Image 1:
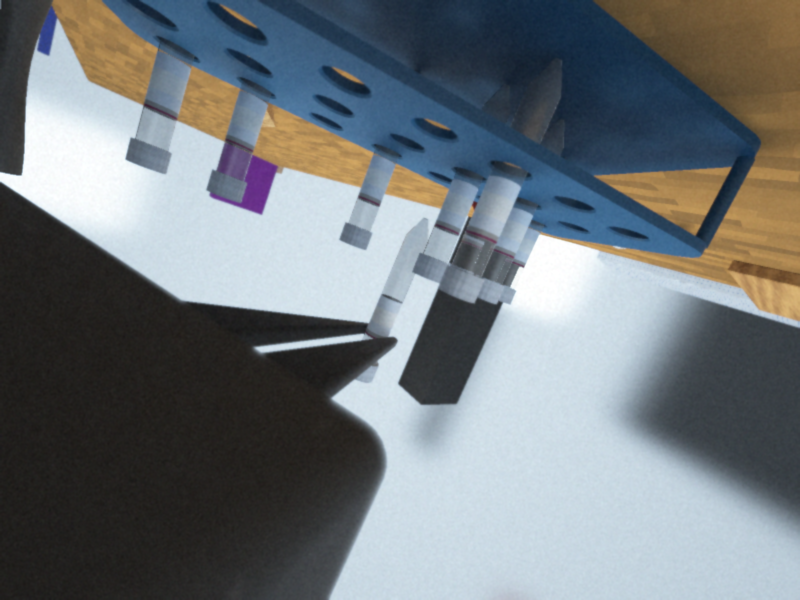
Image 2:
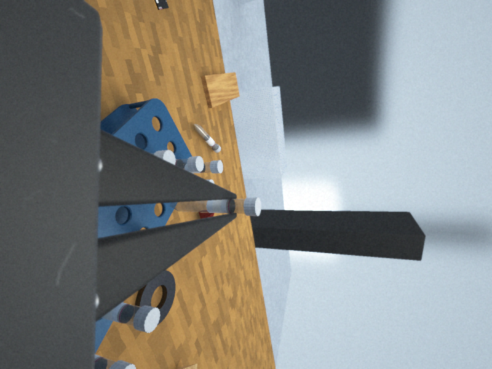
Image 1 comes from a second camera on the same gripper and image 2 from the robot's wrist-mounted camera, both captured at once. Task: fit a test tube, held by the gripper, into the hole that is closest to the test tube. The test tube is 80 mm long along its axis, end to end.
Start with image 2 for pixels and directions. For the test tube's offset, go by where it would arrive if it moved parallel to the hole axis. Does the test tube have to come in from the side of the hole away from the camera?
No
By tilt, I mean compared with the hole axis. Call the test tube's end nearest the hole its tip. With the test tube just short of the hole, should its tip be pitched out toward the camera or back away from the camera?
Out toward the camera
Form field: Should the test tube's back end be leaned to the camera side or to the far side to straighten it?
The back end should be leaned 2° to the far side.
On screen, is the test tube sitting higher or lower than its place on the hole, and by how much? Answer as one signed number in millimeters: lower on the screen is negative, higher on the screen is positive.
+4.1 mm
